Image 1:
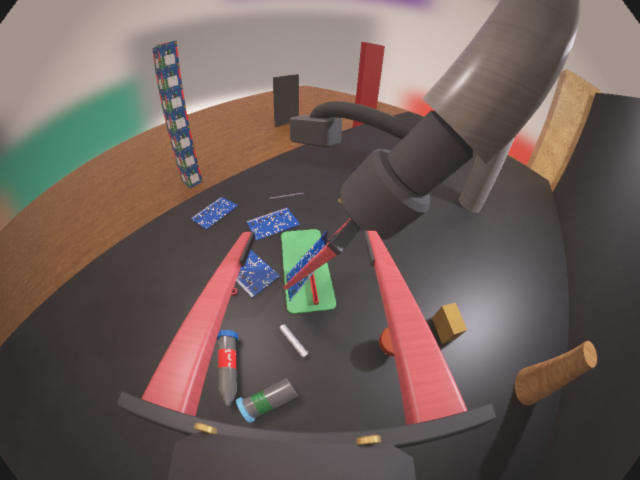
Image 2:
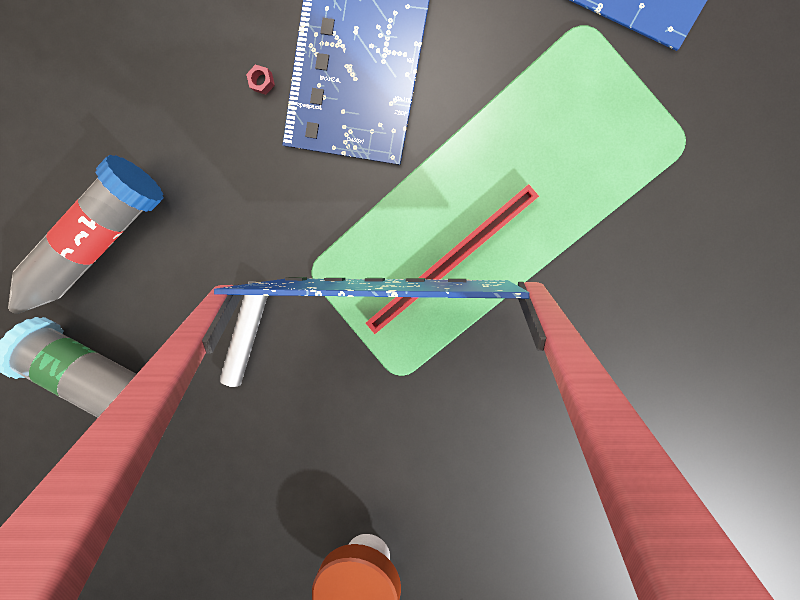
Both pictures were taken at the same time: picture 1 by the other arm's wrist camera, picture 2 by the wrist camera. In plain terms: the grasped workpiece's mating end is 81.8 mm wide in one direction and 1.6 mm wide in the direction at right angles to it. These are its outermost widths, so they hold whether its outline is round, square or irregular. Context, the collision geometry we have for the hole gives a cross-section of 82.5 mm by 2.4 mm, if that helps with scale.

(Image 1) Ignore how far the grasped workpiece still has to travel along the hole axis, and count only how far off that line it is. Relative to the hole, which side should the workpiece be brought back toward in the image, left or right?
Right
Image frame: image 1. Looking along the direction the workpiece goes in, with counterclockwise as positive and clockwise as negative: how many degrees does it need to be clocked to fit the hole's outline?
41°
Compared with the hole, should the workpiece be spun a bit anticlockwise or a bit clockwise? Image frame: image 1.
anticlockwise
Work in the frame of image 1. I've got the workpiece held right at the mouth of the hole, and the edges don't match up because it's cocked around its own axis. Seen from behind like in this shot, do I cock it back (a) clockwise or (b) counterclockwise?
b
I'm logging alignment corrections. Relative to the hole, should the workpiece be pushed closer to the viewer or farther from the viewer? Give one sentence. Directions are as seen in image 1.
It should be pushed farther from the viewer.
